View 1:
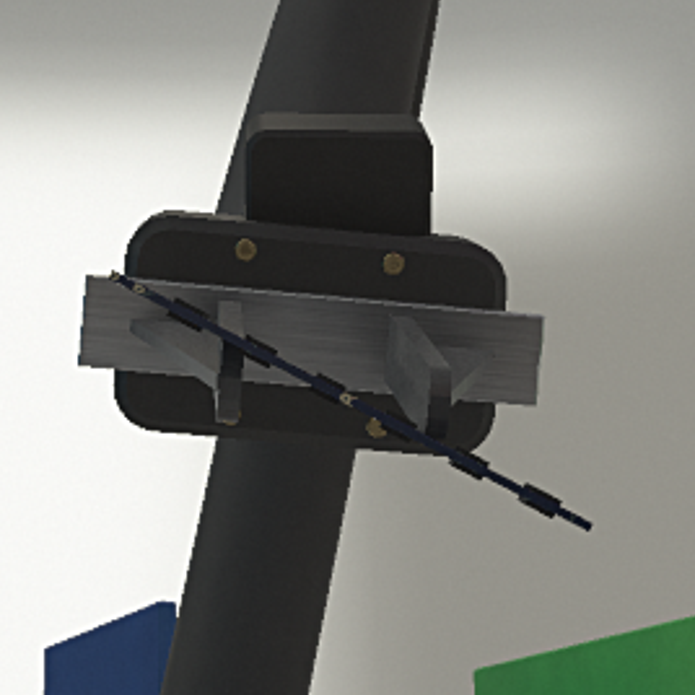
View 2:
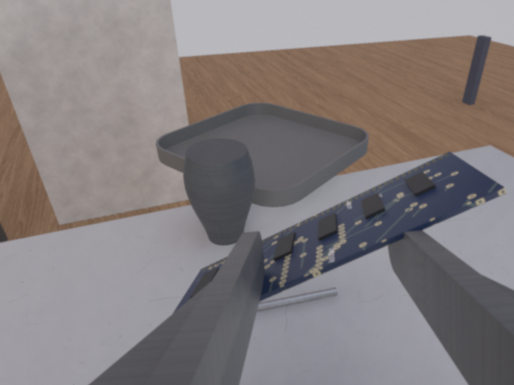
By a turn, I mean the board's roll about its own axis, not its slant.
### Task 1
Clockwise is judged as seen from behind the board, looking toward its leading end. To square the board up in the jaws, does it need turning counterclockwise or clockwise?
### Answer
Clockwise
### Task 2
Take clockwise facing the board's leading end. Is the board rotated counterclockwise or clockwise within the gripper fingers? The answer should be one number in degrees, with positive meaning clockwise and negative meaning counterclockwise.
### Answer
+23
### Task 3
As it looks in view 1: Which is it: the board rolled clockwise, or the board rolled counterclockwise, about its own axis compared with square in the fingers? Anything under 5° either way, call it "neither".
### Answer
Clockwise
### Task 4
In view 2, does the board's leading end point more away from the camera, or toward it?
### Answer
Away
